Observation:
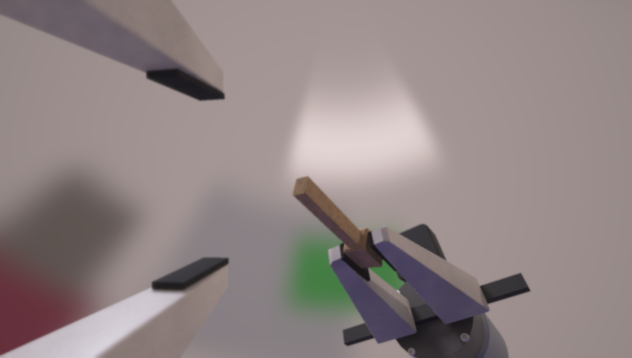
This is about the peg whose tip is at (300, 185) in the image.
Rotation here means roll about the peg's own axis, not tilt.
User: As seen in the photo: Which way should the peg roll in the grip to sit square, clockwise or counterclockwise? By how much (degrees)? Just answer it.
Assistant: counterclockwise, 17°
